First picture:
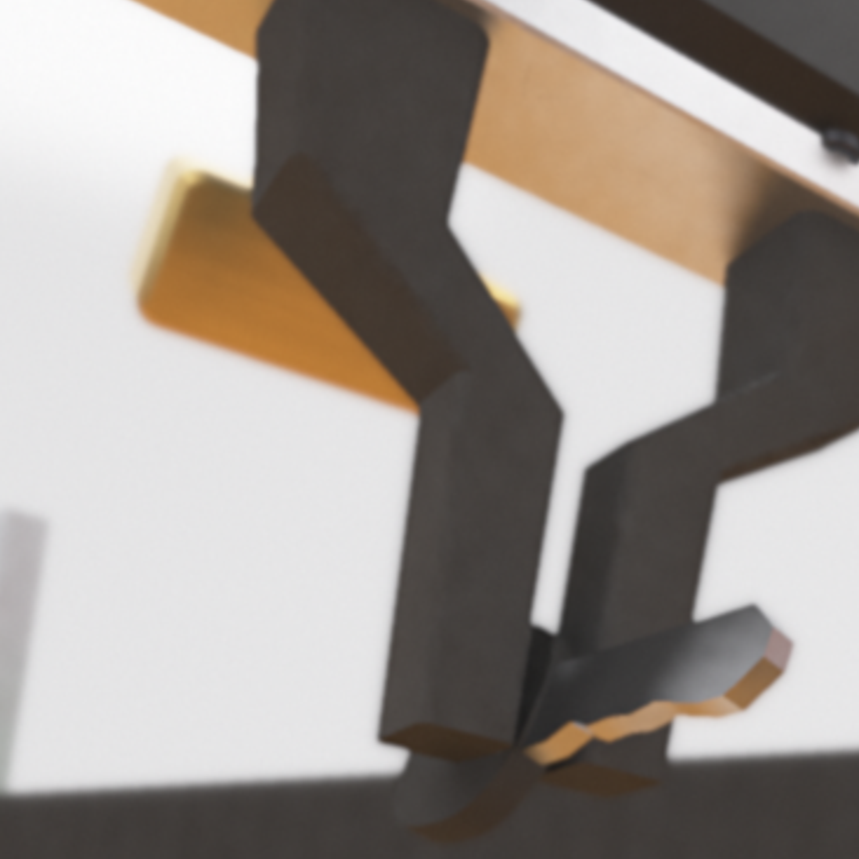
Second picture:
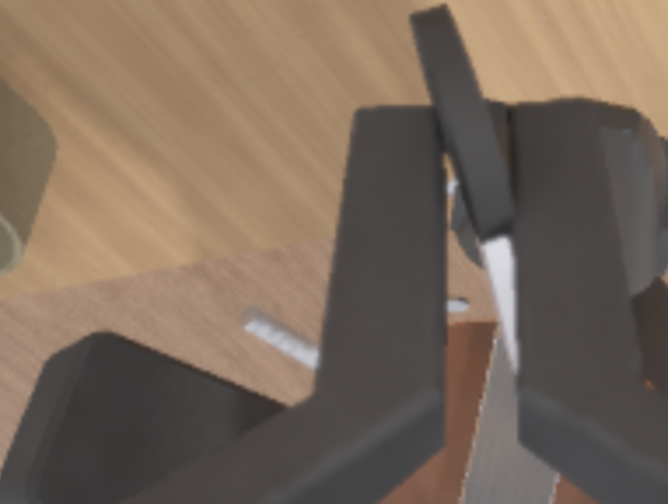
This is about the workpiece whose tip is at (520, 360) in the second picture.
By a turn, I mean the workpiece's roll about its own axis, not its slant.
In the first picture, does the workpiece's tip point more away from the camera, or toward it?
toward
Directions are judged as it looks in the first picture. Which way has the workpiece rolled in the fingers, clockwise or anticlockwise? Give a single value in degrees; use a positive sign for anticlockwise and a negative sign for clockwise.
-15
